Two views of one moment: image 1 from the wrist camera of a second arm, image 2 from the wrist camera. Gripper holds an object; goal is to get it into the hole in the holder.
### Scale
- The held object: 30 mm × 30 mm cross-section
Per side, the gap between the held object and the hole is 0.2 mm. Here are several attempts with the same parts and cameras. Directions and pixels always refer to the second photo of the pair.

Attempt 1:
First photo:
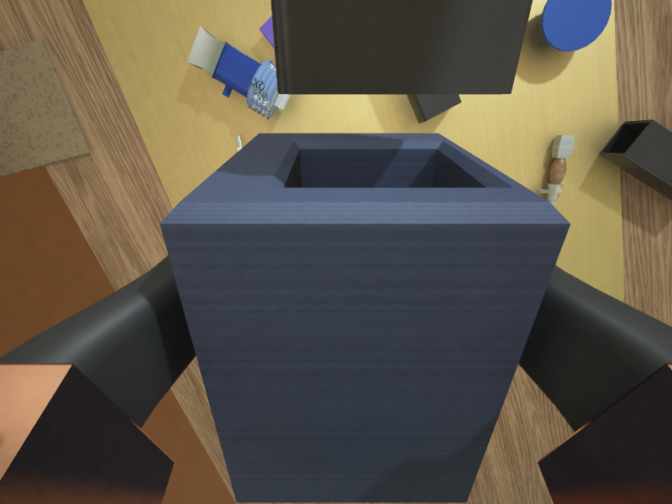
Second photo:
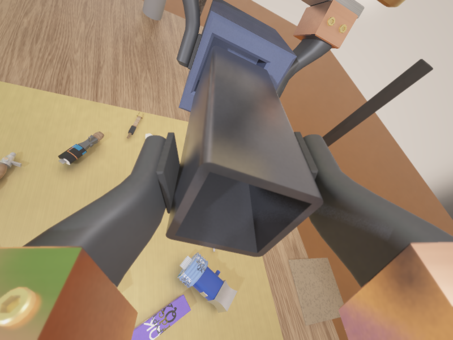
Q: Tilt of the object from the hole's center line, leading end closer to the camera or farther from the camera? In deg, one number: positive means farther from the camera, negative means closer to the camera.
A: 0
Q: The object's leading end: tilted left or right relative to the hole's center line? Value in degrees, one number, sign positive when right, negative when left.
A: 0
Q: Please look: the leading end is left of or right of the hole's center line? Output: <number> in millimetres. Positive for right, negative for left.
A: 0.0
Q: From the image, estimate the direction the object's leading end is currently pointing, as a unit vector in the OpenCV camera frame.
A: [-0.01, -0.68, 0.73]
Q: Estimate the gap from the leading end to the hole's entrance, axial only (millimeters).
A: 11.4

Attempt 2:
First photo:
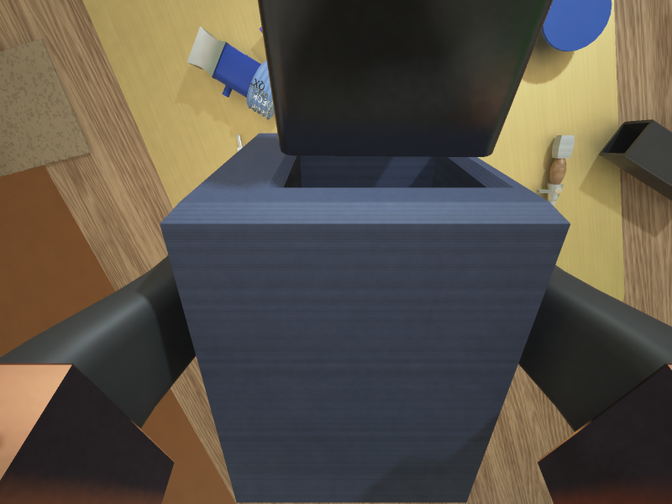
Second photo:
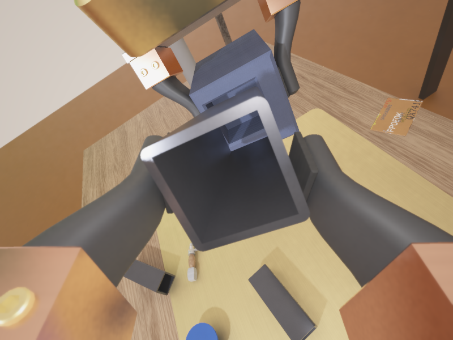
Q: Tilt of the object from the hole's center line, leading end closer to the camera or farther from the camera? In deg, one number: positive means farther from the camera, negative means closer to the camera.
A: +20
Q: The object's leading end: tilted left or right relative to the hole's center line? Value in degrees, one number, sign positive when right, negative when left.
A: +4
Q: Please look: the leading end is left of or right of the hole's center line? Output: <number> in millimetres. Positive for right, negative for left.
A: 0.0
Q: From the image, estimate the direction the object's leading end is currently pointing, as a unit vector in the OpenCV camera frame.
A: [0.11, -0.37, 0.92]
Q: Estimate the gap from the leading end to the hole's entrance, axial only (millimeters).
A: 8.8

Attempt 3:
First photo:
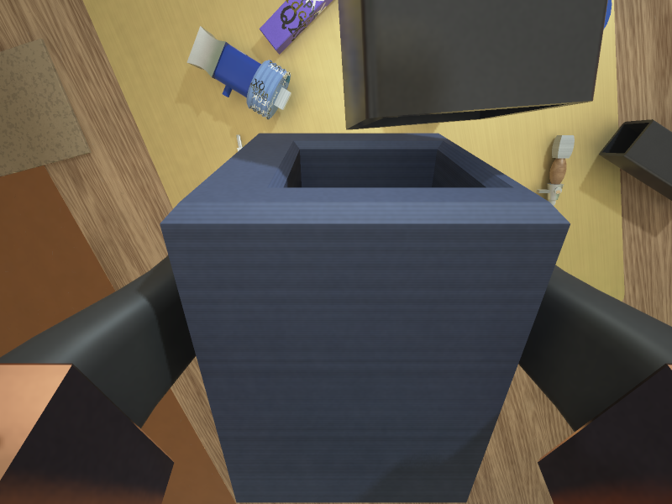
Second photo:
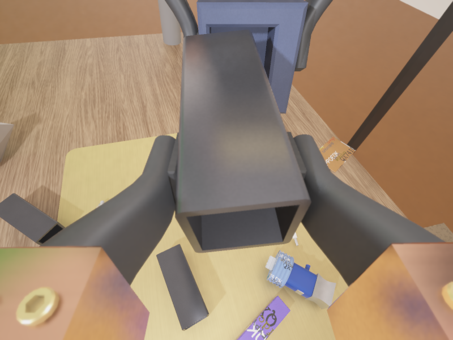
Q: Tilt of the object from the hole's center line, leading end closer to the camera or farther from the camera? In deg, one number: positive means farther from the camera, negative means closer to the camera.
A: -12
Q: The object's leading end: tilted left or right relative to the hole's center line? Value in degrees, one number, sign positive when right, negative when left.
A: -3
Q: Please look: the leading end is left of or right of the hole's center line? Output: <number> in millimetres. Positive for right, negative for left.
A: -10.4
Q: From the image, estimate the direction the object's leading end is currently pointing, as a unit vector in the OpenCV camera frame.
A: [-0.09, -0.81, 0.58]
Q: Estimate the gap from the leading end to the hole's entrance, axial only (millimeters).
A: 6.7
